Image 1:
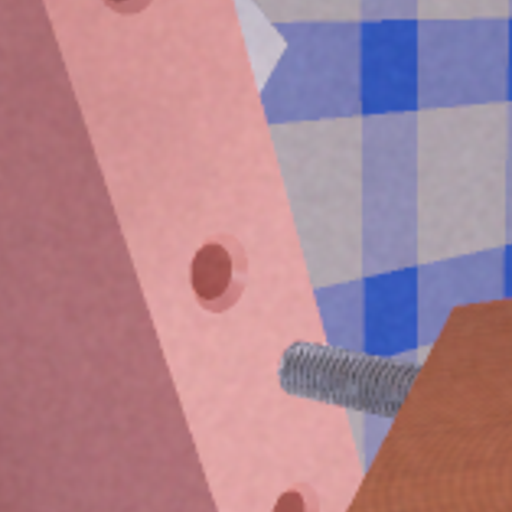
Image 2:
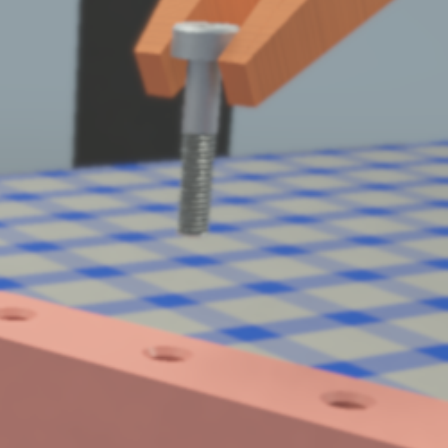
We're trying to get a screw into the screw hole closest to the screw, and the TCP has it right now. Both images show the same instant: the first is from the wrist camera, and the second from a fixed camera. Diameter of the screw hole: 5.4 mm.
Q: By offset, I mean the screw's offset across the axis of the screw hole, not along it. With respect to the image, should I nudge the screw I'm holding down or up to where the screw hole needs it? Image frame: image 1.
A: up
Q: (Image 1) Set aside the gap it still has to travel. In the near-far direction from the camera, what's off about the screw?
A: It's too near the camera.
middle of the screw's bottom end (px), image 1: [295, 368]
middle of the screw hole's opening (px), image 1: [219, 272]
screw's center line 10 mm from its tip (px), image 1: [386, 387]
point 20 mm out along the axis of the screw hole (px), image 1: [385, 301]
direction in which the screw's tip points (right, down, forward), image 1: [-0.84, -0.18, 0.51]
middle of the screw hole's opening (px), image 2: [167, 353]
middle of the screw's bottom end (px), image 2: [192, 233]
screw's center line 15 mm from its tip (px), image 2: [199, 128]
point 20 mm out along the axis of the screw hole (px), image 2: [177, 215]
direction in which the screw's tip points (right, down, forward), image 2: [-0.03, 0.93, 0.37]
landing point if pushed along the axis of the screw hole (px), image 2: [184, 338]
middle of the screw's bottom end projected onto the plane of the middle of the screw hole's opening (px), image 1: [167, 341]
